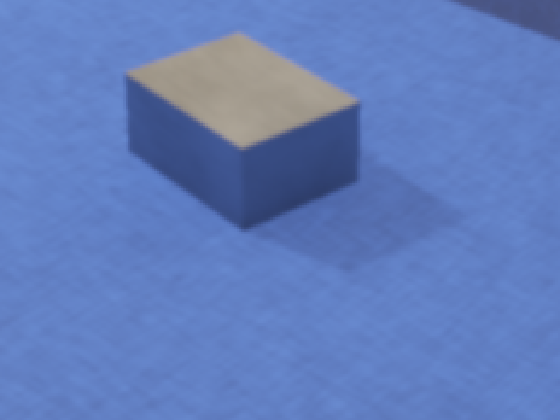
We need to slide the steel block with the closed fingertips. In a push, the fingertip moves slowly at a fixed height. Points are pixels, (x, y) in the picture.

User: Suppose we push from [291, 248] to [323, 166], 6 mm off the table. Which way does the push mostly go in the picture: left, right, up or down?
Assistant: up

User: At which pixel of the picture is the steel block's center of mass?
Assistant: [240, 126]

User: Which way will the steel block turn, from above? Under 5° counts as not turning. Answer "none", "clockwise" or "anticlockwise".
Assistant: anticlockwise
